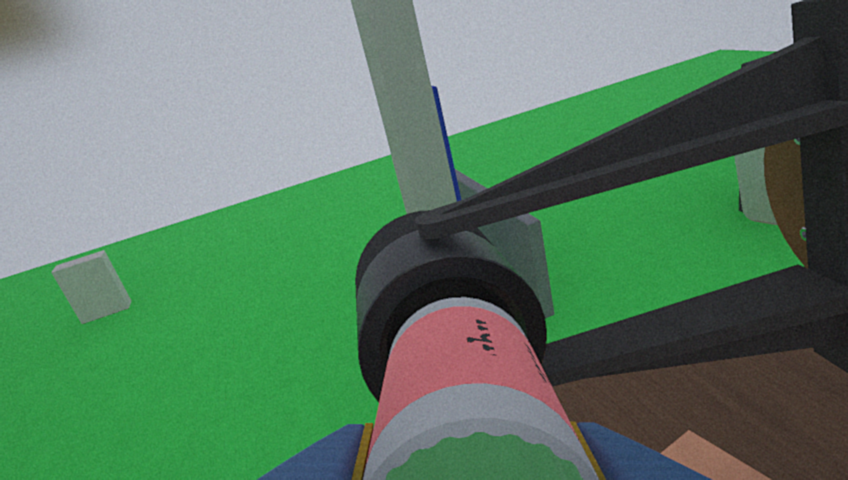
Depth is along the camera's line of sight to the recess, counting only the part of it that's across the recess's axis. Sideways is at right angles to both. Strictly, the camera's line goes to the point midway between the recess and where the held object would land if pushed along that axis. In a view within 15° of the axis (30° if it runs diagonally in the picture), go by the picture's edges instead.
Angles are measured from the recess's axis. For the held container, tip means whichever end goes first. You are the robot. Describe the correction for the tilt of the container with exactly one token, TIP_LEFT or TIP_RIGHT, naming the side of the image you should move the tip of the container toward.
TIP_LEFT
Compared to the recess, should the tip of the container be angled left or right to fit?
Left.
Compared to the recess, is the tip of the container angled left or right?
Right.
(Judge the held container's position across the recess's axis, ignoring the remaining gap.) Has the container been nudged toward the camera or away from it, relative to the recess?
Toward it
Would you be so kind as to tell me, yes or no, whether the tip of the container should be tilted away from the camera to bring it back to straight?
No
